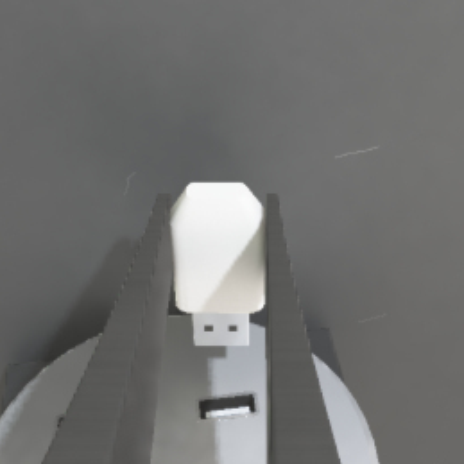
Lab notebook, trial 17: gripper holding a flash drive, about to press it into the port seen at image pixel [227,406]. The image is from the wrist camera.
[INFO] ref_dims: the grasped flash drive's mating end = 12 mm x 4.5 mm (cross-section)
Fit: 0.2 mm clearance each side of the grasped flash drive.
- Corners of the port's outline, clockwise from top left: [198, 400], [253, 394], [256, 412], [200, 419]

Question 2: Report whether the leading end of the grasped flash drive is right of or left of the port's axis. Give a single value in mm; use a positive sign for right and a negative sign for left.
-0.3

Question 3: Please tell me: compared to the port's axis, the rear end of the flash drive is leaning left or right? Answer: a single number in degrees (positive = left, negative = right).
-1

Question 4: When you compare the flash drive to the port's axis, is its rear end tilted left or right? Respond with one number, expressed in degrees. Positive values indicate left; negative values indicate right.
-1

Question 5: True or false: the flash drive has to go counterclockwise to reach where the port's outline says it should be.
True.
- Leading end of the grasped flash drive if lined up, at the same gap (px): [225, 376]

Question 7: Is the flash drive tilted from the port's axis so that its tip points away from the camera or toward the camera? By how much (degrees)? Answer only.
Toward, 4°

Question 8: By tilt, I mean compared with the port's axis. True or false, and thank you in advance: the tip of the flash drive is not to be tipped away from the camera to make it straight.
False
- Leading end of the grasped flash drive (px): [221, 338]
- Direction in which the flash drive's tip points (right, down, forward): [-0.01, 0.78, 0.63]
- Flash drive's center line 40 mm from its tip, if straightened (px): [214, 200]

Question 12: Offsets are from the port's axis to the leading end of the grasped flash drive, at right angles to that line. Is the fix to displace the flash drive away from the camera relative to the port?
No
